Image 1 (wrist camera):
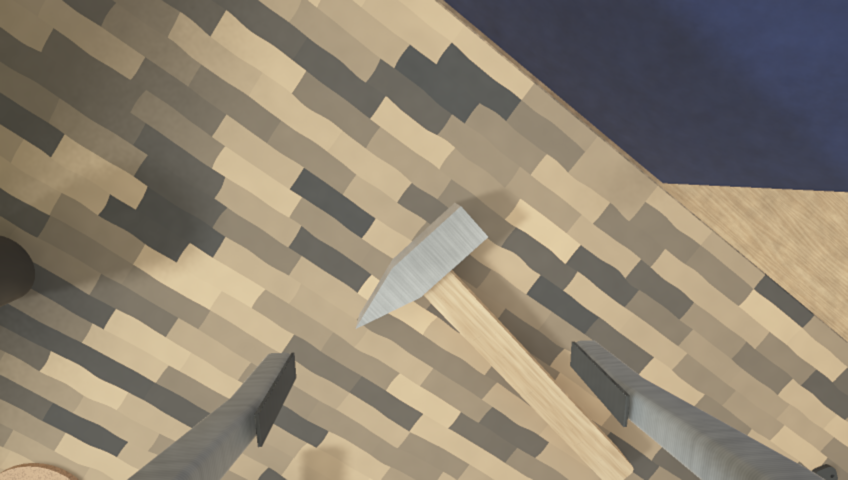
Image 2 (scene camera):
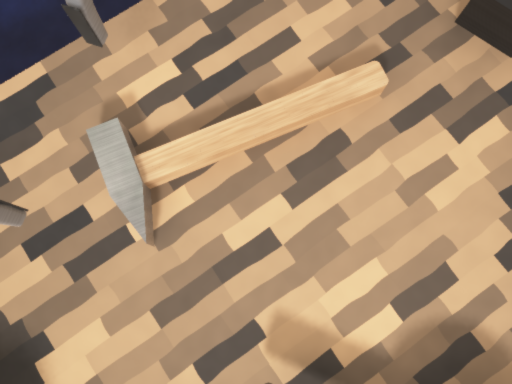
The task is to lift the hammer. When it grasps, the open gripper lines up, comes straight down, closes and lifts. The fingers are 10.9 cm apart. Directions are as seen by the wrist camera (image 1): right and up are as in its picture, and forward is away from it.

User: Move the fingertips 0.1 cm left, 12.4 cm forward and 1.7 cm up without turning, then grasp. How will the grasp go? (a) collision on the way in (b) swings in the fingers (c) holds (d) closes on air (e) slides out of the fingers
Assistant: d

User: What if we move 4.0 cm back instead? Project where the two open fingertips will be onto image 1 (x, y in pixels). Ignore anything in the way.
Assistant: (245, 414) and (624, 395)

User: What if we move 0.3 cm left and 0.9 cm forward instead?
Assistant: (295, 358) and (555, 347)
